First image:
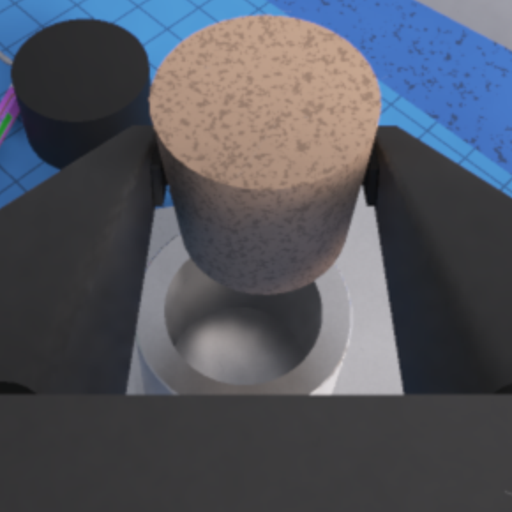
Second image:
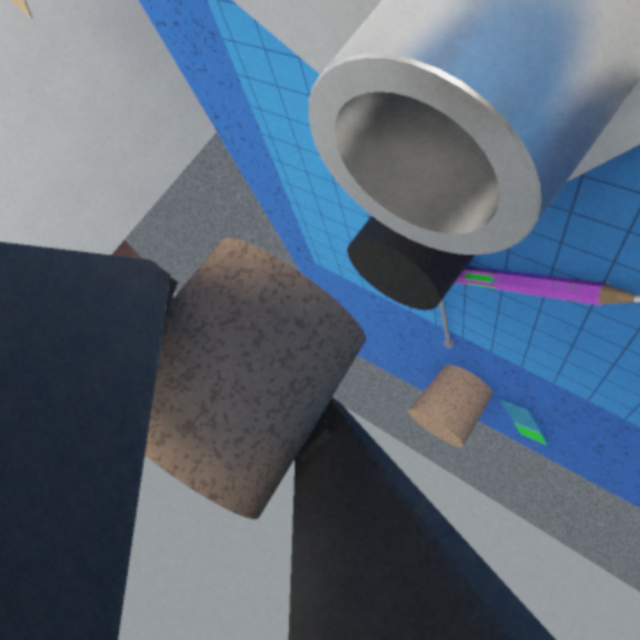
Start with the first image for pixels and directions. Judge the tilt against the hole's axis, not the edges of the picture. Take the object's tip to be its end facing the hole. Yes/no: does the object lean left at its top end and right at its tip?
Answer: yes

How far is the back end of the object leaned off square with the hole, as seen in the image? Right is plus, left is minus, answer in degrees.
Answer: -3°

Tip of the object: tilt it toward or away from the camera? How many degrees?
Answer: Away, 2°

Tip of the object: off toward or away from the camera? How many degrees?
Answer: Toward, 2°

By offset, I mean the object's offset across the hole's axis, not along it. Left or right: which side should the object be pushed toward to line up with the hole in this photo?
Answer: left

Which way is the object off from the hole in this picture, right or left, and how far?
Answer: Right, 2.1 mm

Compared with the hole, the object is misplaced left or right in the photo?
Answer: Right

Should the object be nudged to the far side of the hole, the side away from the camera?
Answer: No

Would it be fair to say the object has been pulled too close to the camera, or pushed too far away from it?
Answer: pushed

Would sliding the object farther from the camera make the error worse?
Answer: Yes
